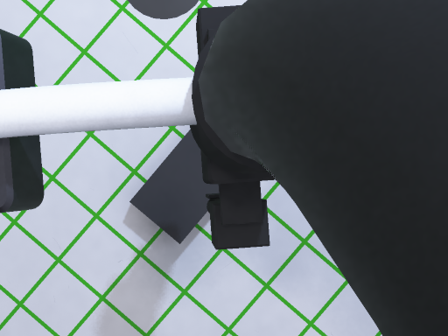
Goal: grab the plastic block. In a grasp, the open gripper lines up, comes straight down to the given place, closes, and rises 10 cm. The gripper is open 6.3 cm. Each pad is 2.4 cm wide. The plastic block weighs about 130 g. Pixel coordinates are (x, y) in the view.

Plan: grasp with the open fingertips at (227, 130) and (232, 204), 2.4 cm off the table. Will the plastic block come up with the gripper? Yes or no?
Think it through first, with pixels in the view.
Way in: clear.
The fingers overlap it by 0.7 cm from their tips.
They meet a corner or a slope.
That's too steep for friction to hold.
Answer: No
